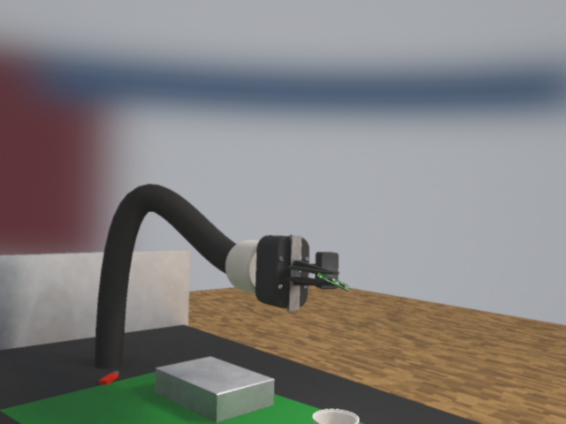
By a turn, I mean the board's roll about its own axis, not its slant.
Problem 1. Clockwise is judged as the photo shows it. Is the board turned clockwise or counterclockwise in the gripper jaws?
Clockwise
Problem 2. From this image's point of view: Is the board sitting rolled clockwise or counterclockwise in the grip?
Clockwise
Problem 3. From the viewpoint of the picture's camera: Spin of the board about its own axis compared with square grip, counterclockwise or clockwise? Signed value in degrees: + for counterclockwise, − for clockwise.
-22
